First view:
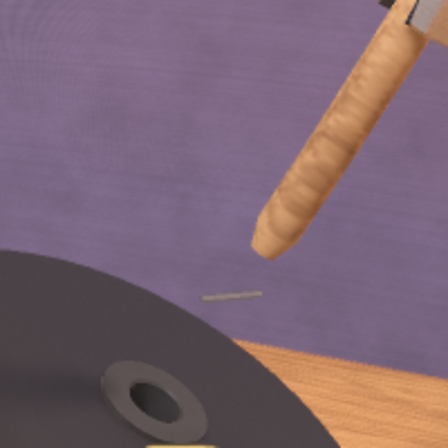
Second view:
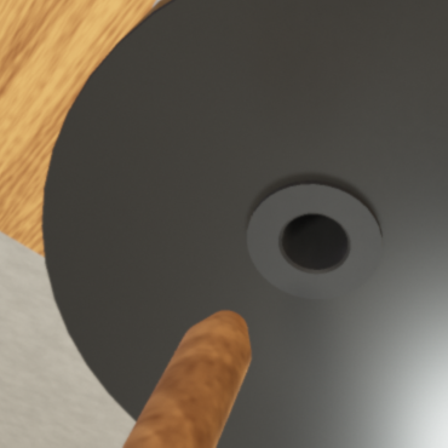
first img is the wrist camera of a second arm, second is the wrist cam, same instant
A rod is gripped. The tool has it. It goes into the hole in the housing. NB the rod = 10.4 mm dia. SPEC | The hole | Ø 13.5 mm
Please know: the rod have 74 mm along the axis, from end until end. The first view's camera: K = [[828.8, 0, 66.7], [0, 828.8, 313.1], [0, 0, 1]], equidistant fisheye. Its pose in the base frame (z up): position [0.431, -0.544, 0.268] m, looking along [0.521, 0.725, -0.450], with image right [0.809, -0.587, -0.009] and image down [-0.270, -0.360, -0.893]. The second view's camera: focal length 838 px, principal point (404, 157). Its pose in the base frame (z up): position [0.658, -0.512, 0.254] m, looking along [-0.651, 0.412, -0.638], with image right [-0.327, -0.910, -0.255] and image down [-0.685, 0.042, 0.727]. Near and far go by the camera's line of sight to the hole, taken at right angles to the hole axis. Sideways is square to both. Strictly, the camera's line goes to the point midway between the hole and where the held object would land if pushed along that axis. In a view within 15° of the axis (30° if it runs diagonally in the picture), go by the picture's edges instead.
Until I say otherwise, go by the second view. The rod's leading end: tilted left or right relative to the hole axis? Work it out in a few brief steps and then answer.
Leading end at (227, 327)
20 mm back along its center line: (187, 412)
If it were straight, that would be at (196, 422)
The difference has a component of 11.0 px left
At about 7.64 px/mm, that's 11.0 / 7.64 = 1.4 mm
Its back end leans asin(1.4 / 20) = 4° that way, so its leading end points right
Final answer: Right
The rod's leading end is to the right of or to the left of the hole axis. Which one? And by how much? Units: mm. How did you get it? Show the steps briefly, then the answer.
Leading end at (227, 327), hole at (314, 243)
Gap along the axis ≈ 40.1 mm
Pushed straight in, it lands at (271, 199)
Its miss has a component of 53.7 px left
Scale that way ≈ 5.04 px/mm
Offset = 53.7 / 5.04 = 10.7 mm
Final answer: Left, 10.7 mm
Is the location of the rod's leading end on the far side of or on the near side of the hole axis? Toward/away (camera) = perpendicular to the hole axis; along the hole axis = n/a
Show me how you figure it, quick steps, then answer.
The second view: leading end at (227, 327), hole at (314, 243)
The first view: leading end at (262, 252), hole at (156, 400)
Let g be the gap along the axis, d the offset away from the second view's camera, and s the offset to the right in the second view
s ≈ -10.7 mm
In the second view it looks 15.2 mm out along the axis: 0.55 g + 0.83 d + 0.05 s = 15.2
In the first view it looks 40.8 mm out along the axis: 0.85 g - 0.23 d - 0.47 s = 40.8
Solving: g = 40.0 mm, d = -7.6 mm
Final answer: Near side
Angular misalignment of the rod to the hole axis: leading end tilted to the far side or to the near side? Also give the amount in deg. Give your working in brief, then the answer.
Leading end at (227, 327)
20 mm back along its center line: (187, 412)
If it were straight, that would be at (196, 422)
The difference has a component of 7.2 px to the near side
At about 5.58 px/mm, that's 7.2 / 5.58 = 1.3 mm
Its back end leans asin(1.3 / 20) = 4° that way, so its leading end points to the far side
Final answer: Far side, 4 deg
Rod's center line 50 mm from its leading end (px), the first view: (384, 64)
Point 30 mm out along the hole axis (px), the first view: (221, 301)
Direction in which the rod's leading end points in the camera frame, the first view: [-0.47, 0.78, 0.42]
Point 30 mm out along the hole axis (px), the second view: (293, 339)
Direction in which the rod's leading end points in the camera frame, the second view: [0.07, -0.37, 0.93]
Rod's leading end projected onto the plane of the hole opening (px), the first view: (178, 382)
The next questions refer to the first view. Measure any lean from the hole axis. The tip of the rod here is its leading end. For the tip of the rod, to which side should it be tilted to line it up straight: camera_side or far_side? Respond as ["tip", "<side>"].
["tip", "far_side"]
